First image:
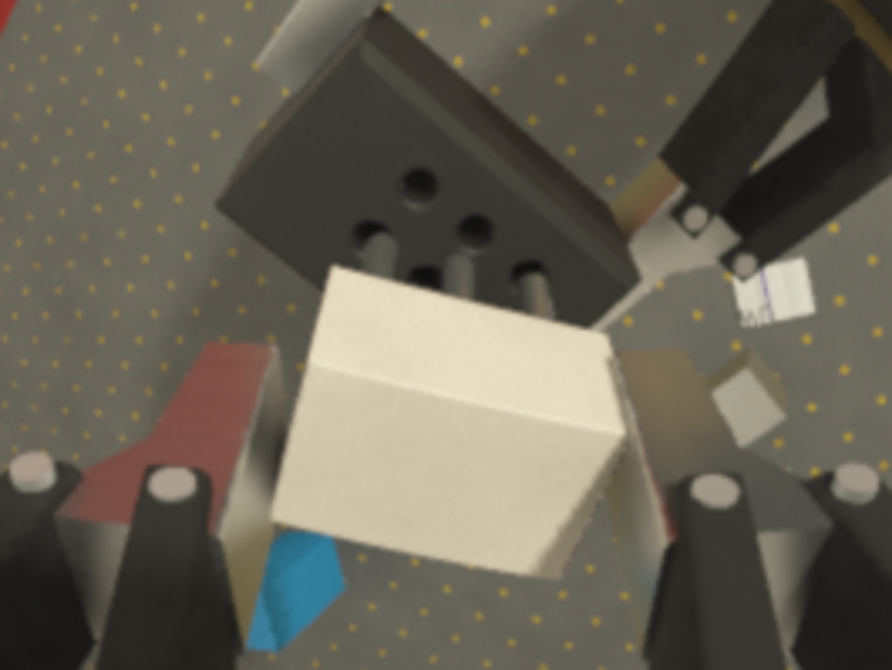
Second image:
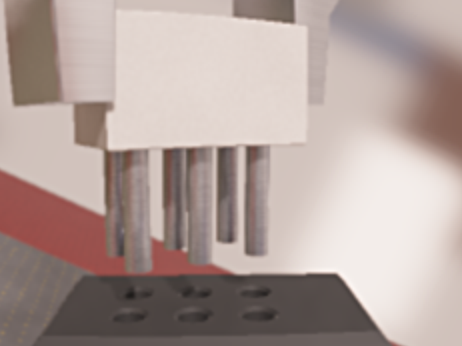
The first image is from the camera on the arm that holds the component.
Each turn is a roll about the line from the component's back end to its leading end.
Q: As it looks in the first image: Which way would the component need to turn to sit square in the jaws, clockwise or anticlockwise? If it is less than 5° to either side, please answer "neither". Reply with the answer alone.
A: anticlockwise
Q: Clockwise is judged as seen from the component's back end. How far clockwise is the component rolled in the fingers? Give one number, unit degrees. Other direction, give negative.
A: +15
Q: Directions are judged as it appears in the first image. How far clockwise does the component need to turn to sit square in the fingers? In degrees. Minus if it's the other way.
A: -15
